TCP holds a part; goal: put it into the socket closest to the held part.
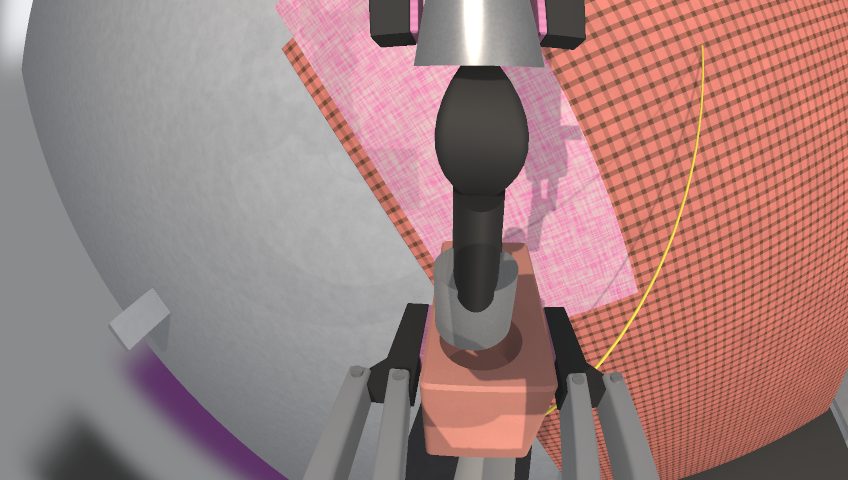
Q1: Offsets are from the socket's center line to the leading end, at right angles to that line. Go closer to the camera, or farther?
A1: Closer.
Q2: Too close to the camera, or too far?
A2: Too far.
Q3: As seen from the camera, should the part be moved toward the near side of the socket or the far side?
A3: near
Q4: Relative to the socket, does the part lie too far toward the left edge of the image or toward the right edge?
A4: It lies too far toward the left edge.
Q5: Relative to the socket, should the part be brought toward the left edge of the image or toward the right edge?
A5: It should be brought toward the right edge.
